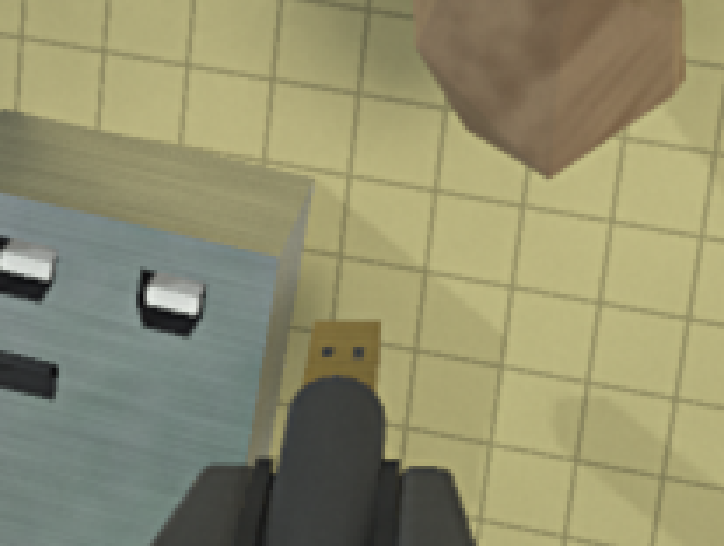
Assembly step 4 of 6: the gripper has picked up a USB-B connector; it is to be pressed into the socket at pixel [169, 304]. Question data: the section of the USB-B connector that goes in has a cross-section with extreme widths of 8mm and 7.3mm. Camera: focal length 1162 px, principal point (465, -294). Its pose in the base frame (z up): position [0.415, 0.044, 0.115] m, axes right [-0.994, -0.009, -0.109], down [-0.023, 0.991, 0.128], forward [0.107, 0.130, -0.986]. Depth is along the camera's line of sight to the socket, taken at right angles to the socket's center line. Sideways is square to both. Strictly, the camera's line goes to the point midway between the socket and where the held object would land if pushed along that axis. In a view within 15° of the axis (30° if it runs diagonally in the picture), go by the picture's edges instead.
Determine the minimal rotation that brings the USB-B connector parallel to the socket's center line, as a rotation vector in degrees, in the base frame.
[1, 6, 0]
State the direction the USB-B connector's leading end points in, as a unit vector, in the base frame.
[0.11, -0.01, -0.99]
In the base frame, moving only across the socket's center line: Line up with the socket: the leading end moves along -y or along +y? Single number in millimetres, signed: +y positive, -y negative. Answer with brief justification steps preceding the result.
Move right ≈ -21.7 mm, along [-0.92, 0.38, 0.00]
Move farther from the camera ≈ 5.4 mm, along [0.38, 0.92, 0.00]
y: -21.7 × 0.38 + 5.4 × 0.92 = -3.3 mm
Answer: -3.3
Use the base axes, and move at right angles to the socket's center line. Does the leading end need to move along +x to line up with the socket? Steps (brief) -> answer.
Move right ≈ -21.7 mm, along [-0.92, 0.38, 0.00]
Move farther from the camera ≈ 5.4 mm, along [0.38, 0.92, 0.00]
x: -21.7 × -0.92 + 5.4 × 0.38 = 22.0 mm
Answer: Yes
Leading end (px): (348, 347)
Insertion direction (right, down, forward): [0.11, -0.13, 0.99]
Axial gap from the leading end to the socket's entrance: 0.6 mm
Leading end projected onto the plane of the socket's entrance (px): (349, 343)
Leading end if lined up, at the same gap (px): (168, 307)
